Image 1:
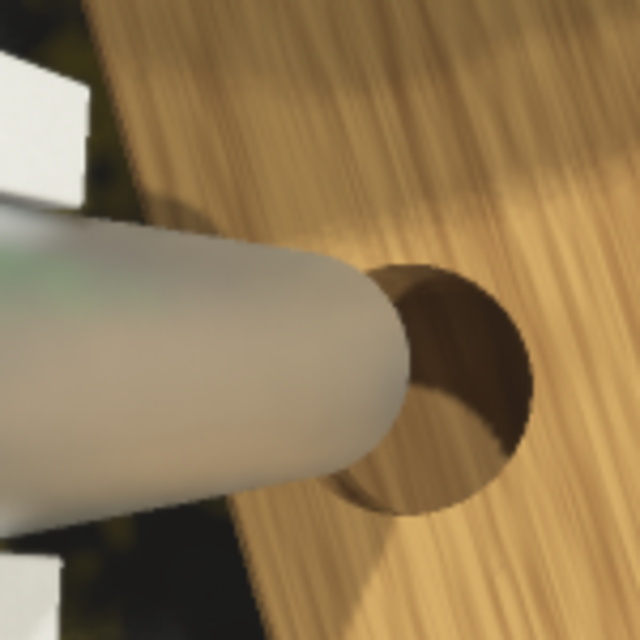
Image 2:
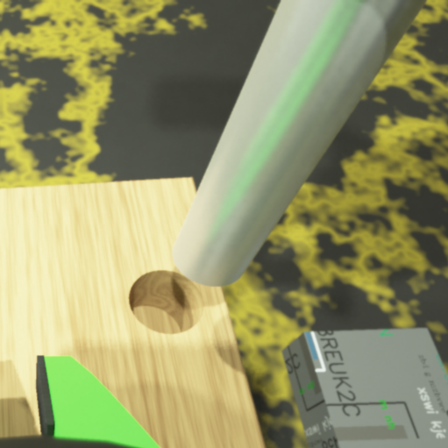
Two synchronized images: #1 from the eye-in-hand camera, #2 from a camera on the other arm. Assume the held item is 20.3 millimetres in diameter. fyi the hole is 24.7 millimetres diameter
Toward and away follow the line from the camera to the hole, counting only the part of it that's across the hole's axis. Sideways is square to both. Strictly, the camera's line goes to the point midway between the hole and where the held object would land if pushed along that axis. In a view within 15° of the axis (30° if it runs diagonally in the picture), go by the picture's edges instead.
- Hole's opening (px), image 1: (404, 389)
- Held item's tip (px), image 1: (295, 365)
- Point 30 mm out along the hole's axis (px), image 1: (344, 365)
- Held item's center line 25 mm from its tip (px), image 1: (228, 366)
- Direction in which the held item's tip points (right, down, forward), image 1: [0.35, -0.03, 0.94]
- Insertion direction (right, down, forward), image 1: [0.34, 0.06, 0.94]
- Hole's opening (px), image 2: (165, 301)
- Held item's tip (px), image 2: (208, 257)
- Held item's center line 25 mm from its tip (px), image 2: (245, 190)
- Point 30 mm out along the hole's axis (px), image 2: (193, 248)
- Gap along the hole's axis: 27.4 mm
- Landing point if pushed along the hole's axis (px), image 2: (180, 304)
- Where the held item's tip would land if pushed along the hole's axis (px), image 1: (354, 387)
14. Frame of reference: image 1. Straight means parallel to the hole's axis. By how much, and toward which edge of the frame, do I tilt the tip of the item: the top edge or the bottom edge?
5° toward the bottom edge
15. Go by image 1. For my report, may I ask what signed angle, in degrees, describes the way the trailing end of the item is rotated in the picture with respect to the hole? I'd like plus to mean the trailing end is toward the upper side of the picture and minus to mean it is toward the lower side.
-5°
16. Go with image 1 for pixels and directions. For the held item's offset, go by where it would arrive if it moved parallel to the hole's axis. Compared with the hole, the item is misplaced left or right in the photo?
Left
